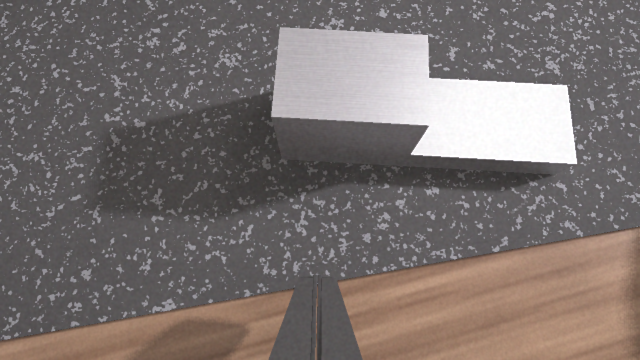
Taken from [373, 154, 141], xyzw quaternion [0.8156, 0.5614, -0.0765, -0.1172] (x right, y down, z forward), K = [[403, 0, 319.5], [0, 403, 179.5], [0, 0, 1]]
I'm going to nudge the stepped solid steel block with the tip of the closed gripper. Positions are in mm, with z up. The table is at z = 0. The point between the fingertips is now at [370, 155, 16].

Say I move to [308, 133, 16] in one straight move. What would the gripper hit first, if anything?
Nothing
